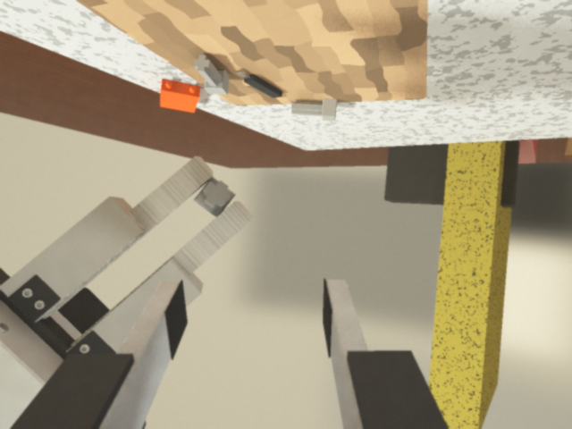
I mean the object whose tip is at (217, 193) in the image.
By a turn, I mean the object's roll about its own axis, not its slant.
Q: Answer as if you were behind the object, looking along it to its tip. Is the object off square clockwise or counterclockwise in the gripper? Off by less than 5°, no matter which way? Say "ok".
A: Clockwise
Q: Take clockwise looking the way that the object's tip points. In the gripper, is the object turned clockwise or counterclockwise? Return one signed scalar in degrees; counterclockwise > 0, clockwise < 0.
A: -11
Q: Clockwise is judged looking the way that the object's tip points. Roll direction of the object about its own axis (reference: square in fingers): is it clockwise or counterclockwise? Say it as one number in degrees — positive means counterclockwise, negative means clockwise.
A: -11
